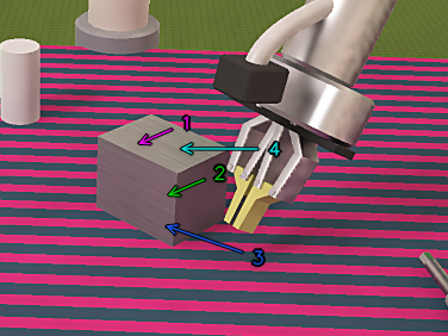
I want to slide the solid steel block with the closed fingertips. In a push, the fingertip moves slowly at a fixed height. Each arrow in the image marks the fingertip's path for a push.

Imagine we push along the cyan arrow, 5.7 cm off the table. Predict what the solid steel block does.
It slides, and turns clockwise by about 10° (seen from above).
